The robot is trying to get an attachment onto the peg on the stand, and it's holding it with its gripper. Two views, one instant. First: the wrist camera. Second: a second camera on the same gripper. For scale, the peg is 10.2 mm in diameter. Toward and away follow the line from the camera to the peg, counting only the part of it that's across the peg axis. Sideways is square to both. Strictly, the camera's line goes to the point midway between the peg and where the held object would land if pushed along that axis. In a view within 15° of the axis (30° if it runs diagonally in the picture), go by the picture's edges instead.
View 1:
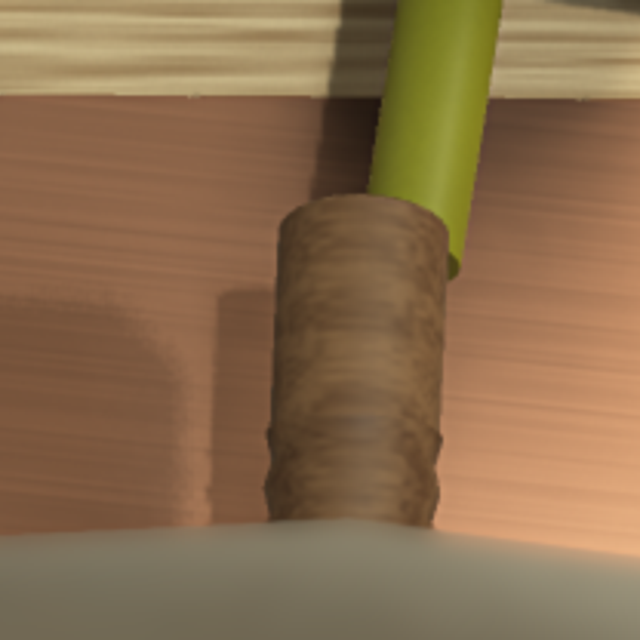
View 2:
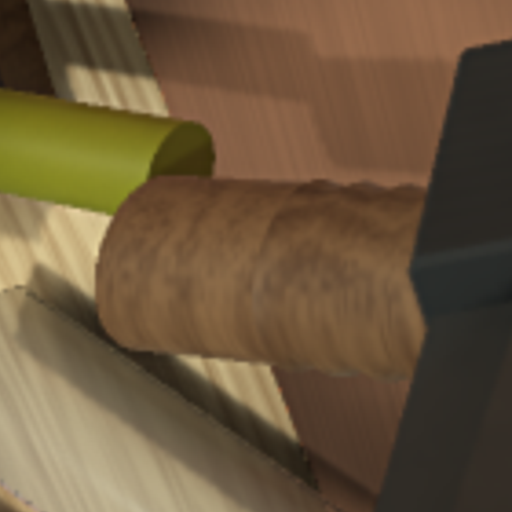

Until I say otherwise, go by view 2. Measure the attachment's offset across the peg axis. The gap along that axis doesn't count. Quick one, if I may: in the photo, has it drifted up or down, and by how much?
Down, 8.2 mm

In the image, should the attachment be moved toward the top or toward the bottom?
Top

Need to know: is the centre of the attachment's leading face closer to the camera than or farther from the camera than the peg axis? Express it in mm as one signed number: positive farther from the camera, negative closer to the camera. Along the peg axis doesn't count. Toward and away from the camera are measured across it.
-1.5

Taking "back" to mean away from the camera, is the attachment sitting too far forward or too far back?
too far forward

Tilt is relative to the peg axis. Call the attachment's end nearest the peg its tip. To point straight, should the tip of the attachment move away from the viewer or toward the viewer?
toward

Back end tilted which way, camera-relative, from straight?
Toward the camera.

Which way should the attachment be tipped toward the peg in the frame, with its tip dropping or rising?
rising

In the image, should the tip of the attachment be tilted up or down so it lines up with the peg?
up

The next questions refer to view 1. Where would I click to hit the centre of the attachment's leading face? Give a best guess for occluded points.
(363, 232)

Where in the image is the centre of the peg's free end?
(408, 262)

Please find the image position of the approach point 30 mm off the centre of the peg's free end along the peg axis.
(360, 565)

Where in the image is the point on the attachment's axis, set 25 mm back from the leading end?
(351, 506)

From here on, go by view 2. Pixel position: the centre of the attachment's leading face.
(153, 260)

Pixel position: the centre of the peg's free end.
(181, 173)

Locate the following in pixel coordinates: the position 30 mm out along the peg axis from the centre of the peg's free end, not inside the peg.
(439, 222)

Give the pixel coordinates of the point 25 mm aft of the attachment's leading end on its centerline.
(368, 277)

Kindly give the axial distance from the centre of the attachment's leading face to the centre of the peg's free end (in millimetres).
1.0 mm

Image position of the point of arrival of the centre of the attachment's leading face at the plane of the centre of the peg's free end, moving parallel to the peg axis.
(145, 258)

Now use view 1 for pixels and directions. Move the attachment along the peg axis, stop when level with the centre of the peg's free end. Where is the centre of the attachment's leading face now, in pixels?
(365, 221)
